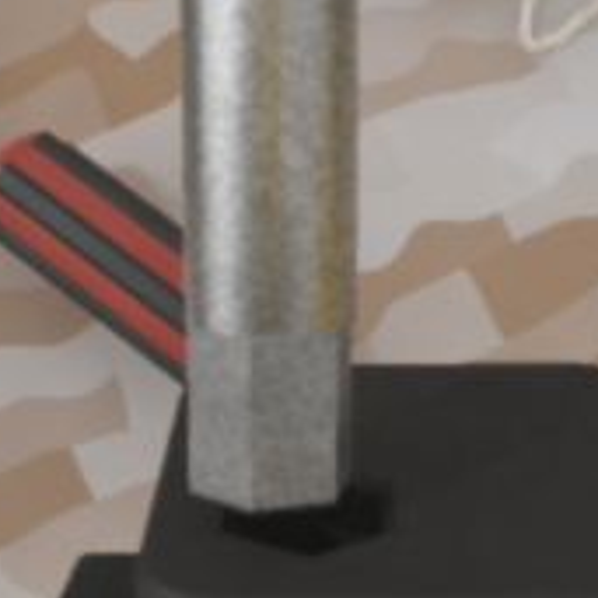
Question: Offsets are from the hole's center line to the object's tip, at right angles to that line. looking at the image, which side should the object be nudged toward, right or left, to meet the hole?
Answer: right
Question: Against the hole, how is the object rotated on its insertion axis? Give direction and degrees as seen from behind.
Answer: Clockwise 12°
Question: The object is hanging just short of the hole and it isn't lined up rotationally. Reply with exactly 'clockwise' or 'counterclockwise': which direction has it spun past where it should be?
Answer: clockwise
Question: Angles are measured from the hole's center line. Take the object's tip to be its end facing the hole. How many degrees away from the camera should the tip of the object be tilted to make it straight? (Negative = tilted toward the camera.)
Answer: 10°
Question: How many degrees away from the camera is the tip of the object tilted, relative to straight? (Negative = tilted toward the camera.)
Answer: -10°
